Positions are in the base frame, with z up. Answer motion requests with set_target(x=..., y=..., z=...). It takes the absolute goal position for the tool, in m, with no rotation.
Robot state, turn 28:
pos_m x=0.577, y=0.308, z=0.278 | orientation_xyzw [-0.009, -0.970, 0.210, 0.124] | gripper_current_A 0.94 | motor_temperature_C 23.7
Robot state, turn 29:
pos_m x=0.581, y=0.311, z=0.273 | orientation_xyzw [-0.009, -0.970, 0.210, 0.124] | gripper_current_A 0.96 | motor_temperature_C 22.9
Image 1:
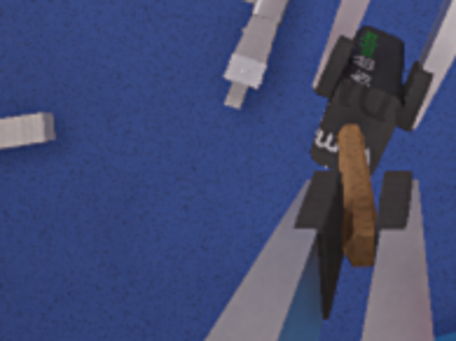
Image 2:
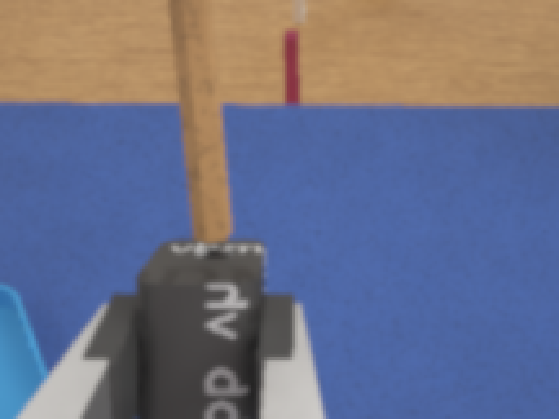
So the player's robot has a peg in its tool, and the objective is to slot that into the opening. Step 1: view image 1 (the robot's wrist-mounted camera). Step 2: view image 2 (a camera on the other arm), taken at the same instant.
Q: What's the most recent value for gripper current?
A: 0.96 A

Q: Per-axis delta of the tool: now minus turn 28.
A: x=0.004, y=0.003, z=-0.005
